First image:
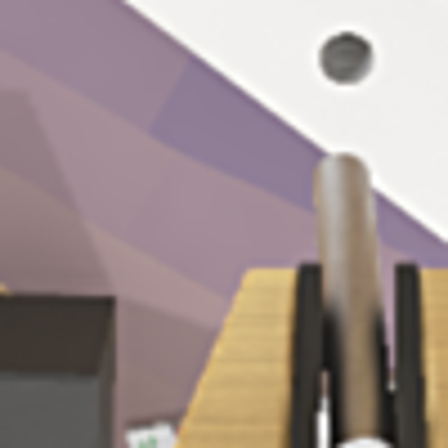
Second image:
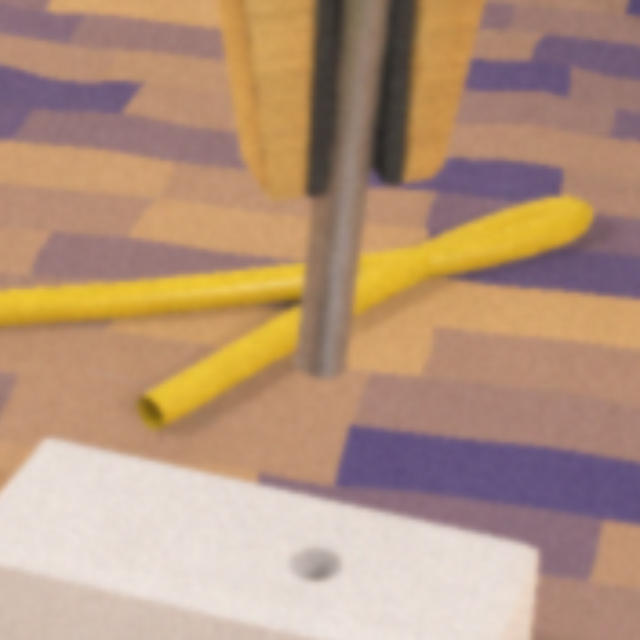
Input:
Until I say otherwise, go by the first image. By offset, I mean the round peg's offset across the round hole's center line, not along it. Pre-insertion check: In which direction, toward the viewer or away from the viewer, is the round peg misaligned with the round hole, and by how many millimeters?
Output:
Away from the viewer, 0.9 mm

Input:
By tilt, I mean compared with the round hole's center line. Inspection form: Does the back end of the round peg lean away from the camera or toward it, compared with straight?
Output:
The back end leans 5° away from the camera.

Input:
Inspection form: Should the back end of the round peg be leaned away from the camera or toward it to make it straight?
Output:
The back end should be leaned 5° toward the camera.

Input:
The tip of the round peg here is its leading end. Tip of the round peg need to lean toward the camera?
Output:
No

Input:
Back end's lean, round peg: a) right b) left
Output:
a

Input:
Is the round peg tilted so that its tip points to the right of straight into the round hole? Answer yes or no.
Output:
no

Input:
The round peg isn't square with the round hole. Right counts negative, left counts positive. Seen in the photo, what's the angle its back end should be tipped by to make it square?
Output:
3°
